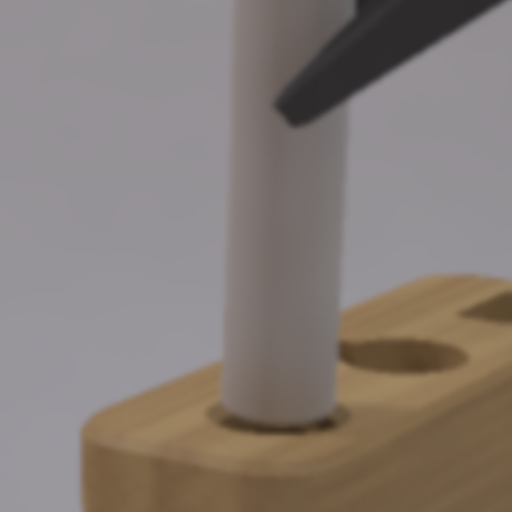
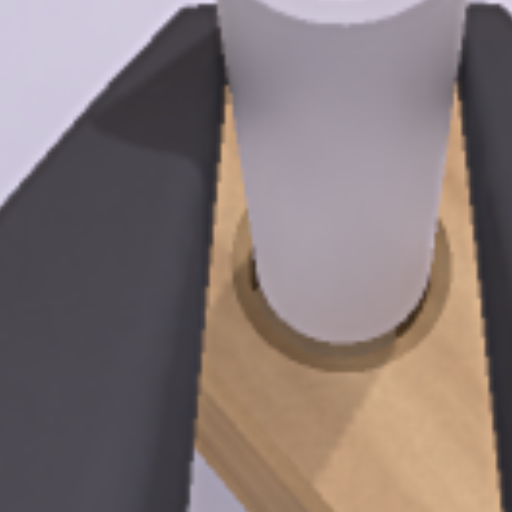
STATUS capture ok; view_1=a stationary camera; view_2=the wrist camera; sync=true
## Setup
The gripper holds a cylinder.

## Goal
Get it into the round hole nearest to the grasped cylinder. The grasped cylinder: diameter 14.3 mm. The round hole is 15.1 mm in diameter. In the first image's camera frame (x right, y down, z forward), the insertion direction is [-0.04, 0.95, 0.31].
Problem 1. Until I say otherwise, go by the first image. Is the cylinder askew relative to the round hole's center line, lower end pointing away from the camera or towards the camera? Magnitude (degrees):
5° away
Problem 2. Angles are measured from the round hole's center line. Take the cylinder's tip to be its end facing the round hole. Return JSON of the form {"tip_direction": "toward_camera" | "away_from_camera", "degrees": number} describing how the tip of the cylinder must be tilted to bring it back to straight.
{"tip_direction": "toward_camera", "degrees": 5}
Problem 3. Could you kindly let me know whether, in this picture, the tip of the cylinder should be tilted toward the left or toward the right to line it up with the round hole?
The tip should be tilted toward the right.
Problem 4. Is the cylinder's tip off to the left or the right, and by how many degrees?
The left, 2°
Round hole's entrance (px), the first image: (278, 414)
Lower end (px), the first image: (278, 408)
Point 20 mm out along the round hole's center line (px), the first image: (279, 258)
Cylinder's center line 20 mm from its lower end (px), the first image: (284, 257)
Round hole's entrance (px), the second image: (342, 262)
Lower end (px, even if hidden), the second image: (343, 259)
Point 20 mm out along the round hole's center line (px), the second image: (367, 184)
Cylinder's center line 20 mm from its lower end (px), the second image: (343, 181)
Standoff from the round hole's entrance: 0.7 mm
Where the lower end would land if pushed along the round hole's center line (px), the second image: (342, 262)
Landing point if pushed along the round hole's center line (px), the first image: (278, 413)
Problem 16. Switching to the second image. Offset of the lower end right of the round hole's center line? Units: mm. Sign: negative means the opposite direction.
0.0
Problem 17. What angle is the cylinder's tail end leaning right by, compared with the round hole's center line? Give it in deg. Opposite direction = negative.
-5
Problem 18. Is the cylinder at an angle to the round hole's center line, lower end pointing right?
Yes
